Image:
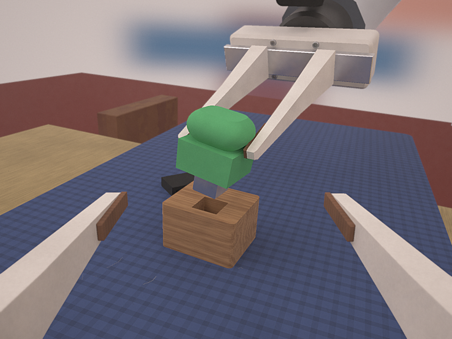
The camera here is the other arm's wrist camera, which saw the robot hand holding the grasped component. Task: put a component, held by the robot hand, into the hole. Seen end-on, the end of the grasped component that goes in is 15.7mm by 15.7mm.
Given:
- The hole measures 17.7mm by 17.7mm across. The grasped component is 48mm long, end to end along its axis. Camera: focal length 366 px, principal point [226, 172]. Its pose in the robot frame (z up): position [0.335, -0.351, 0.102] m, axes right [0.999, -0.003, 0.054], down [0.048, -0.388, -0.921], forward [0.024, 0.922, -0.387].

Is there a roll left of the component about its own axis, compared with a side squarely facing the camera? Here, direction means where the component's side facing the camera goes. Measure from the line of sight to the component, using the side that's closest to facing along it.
yes
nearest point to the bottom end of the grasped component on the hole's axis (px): [211, 182]
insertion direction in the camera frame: [-0.05, 0.92, 0.39]
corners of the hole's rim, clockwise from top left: [191, 207], [204, 196], [228, 202], [216, 214]

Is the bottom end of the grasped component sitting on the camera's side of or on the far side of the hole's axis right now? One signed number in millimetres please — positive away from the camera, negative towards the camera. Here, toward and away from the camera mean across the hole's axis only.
-11.6

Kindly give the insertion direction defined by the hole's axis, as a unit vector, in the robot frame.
[0.00, 0.00, -1.00]

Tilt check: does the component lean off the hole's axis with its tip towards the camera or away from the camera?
away
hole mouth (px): [210, 205]
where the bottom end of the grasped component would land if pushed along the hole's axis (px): [209, 213]

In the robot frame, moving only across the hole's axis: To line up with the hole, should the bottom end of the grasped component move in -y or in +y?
+y
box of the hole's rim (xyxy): [191, 196, 228, 214]

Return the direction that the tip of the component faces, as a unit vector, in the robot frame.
[-0.12, 0.05, -0.99]
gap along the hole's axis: 16.3 mm
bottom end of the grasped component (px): [210, 190]

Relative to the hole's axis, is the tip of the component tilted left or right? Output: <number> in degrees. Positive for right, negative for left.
-6.6

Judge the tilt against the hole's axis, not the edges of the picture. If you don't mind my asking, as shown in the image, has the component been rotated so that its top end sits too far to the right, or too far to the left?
Its top end sits 6.6° too far to the right.
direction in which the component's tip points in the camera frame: [-0.17, 0.89, 0.43]

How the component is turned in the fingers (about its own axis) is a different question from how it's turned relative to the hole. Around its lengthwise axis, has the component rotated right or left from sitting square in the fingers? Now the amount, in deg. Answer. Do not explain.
0.1° right
